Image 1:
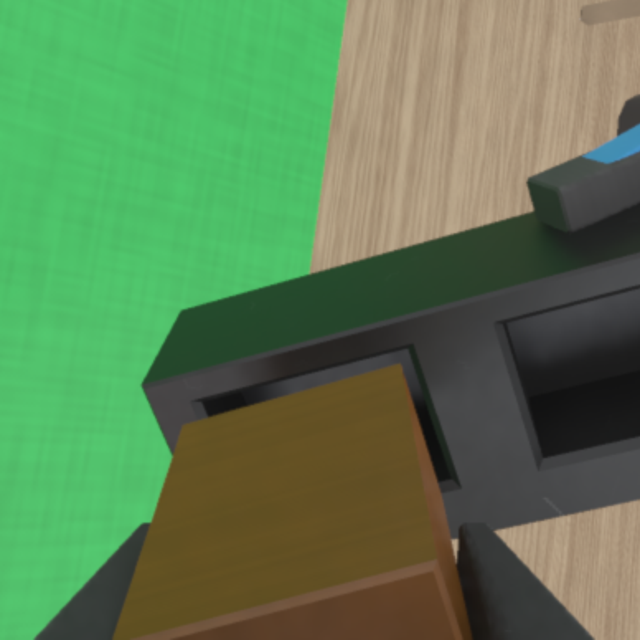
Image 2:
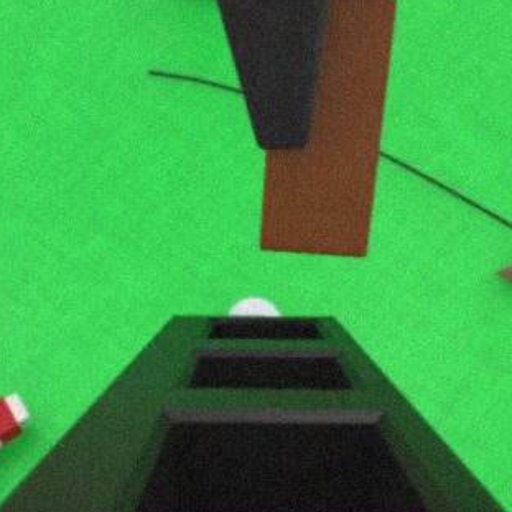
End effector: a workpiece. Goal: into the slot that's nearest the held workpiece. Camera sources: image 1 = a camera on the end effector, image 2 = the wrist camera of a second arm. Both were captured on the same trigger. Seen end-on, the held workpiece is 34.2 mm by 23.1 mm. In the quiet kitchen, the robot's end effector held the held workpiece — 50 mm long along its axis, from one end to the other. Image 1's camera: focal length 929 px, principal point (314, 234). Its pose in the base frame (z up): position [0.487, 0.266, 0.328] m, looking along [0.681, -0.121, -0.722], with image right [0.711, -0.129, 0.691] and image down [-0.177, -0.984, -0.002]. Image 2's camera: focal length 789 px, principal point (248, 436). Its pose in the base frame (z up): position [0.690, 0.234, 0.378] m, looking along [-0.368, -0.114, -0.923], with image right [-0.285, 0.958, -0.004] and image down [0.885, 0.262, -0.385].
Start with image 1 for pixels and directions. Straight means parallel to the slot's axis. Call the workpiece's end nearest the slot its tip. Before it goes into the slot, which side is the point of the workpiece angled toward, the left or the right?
It's angled toward the left.
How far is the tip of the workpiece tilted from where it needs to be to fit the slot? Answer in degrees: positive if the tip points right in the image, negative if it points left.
-4°
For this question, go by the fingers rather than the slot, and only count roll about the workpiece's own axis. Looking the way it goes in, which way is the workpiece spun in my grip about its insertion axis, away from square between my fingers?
Counterclockwise
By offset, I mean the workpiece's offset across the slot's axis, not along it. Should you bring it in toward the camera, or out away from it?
Out away from it
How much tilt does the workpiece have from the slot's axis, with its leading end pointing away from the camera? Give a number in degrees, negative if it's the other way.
6
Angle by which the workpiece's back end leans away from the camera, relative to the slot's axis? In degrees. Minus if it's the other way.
-6
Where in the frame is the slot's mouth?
(326, 445)
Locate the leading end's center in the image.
(313, 458)
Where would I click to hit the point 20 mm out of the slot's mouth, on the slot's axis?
(315, 516)
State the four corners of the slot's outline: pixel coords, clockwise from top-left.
(199, 405), (407, 352), (452, 484), (252, 529)
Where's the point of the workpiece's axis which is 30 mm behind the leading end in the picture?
(309, 580)
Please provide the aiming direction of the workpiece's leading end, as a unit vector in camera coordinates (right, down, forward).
[0.02, -0.26, 0.96]
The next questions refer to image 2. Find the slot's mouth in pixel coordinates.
(265, 327)
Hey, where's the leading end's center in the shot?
(309, 244)
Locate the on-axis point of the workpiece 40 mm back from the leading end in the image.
(326, 55)
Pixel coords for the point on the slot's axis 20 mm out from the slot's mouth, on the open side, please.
(266, 243)
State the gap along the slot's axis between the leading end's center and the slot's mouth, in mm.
19.9 mm
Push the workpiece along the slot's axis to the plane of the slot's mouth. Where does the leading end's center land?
(307, 329)
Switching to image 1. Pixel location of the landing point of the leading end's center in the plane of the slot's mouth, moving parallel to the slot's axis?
(324, 393)
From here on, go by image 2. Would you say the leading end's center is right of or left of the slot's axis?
right
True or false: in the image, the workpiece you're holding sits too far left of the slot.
False
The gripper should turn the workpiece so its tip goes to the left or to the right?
So the tip goes to the right.
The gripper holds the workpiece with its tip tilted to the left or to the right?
The tip is tilted to the left.
